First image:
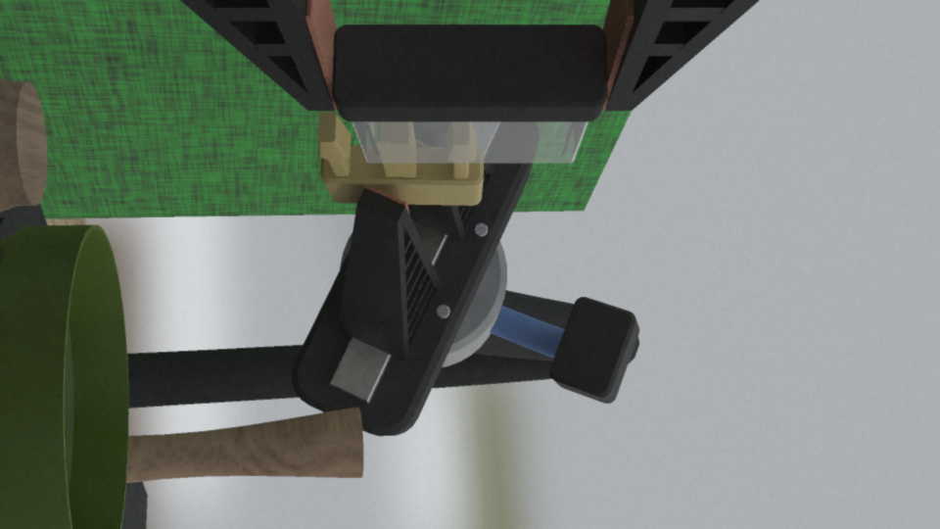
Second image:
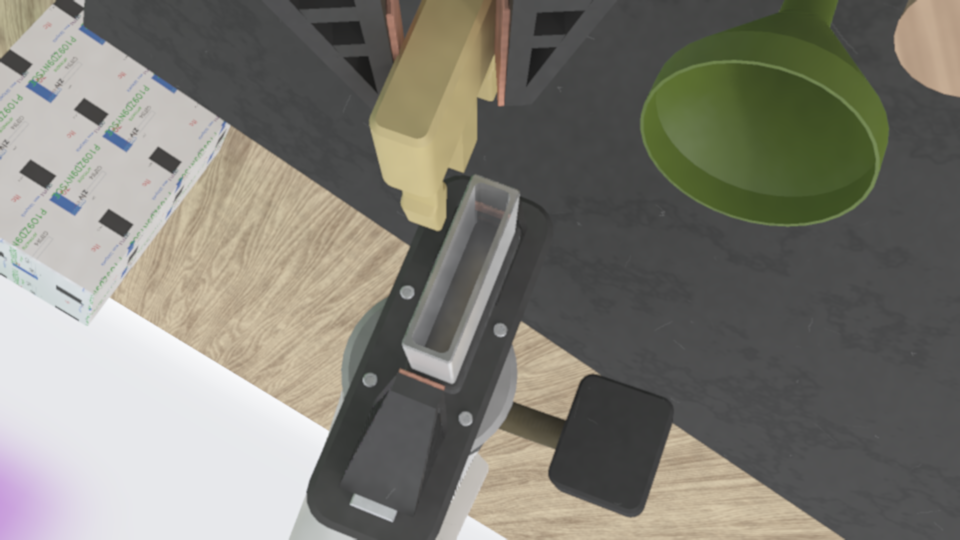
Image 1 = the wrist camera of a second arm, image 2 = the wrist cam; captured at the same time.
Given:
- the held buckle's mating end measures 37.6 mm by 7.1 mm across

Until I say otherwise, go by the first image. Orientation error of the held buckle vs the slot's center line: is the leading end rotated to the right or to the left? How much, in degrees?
Right, 1 degree

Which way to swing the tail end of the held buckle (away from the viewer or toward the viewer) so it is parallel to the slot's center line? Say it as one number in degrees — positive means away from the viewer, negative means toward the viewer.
0

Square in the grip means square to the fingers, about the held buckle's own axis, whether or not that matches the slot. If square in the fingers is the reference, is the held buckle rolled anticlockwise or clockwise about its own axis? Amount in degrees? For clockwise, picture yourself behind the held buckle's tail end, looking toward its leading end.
Clockwise, 24 degrees

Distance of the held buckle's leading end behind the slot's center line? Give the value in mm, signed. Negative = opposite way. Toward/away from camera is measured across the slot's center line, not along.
10.4

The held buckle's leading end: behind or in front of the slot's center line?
Behind
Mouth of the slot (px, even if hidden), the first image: (470, 136)
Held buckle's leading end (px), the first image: (394, 128)
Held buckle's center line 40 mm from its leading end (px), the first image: (405, 178)
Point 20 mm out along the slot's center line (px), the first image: (470, 166)
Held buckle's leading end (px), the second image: (453, 151)
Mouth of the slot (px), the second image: (462, 265)
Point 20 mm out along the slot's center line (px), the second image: (460, 237)
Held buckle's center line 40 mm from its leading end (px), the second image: (448, 50)
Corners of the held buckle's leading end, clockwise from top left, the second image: (466, 75), (498, 86), (440, 231), (406, 219)
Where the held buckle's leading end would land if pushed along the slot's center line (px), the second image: (455, 184)
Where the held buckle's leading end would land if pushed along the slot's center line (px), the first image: (386, 98)
